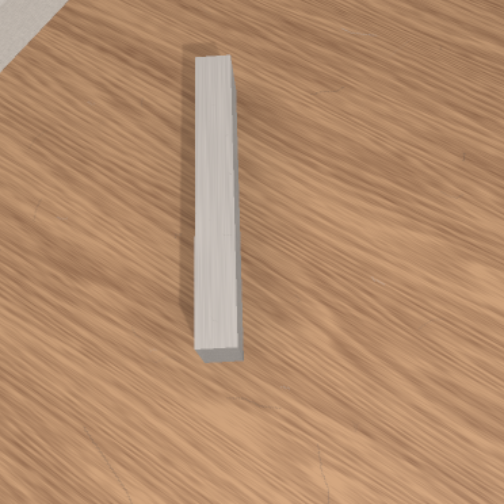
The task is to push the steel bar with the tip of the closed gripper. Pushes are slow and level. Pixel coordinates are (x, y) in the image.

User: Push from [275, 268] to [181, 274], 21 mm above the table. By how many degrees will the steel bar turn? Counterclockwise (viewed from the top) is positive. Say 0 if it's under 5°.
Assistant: -27
